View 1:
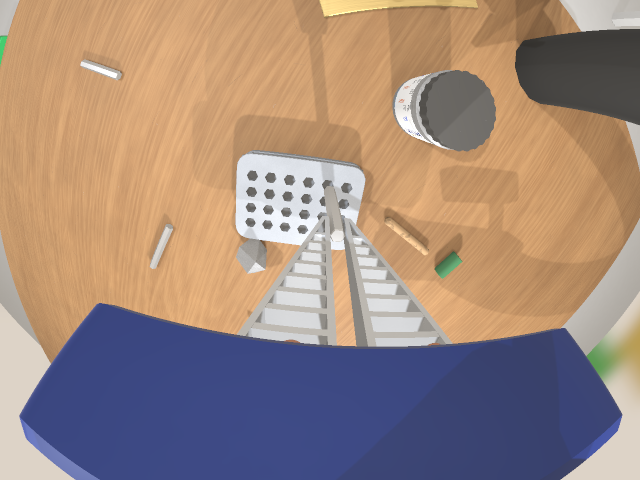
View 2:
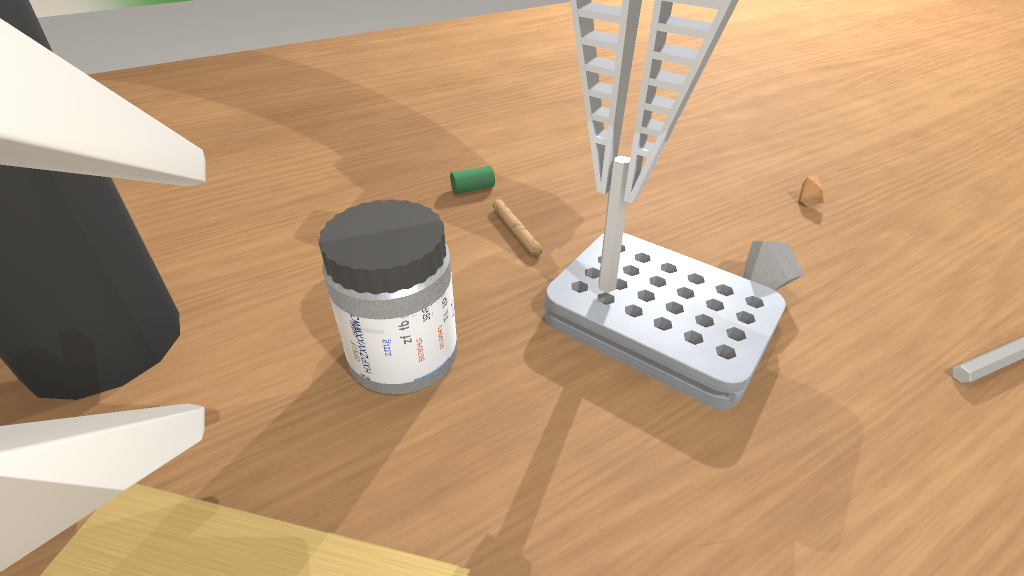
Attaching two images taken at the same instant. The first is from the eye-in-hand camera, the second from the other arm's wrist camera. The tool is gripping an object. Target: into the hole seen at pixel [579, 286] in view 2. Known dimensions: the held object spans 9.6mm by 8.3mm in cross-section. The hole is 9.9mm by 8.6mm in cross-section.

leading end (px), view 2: (606, 287)

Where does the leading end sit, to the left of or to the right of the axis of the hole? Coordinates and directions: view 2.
right

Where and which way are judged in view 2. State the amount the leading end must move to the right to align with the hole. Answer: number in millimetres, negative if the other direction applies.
-13.7
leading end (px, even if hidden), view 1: (329, 190)
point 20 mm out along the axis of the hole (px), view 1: (348, 196)
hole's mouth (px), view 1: (346, 188)
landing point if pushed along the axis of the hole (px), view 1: (329, 189)
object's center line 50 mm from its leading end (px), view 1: (334, 220)

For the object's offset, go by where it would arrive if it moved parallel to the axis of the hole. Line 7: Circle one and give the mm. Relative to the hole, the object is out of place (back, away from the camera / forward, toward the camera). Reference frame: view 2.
Forward, toward the camera, 2.9 mm

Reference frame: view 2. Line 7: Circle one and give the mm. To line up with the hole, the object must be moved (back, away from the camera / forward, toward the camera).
Back, away from the camera, 2.9 mm
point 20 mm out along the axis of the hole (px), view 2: (583, 256)

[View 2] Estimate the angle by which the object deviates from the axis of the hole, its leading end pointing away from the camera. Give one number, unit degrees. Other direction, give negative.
-4
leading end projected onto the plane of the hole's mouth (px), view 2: (605, 293)
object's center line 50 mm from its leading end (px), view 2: (617, 199)

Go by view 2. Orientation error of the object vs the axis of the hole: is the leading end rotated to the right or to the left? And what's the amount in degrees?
right, 2°

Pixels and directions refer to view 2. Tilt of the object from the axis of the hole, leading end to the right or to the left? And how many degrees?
right, 2°
